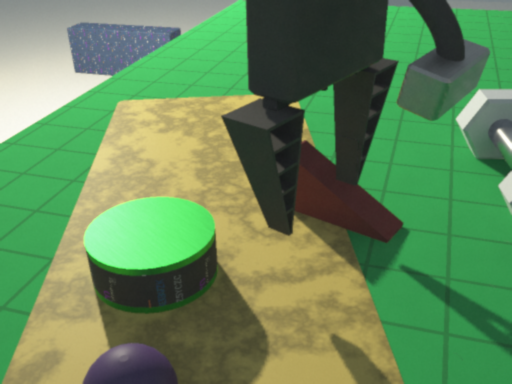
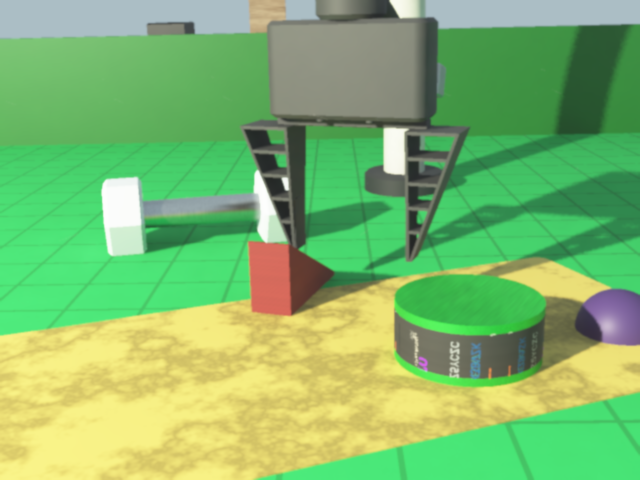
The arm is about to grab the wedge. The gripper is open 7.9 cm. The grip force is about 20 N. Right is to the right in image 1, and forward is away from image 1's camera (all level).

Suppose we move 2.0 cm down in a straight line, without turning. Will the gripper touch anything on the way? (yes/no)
yes
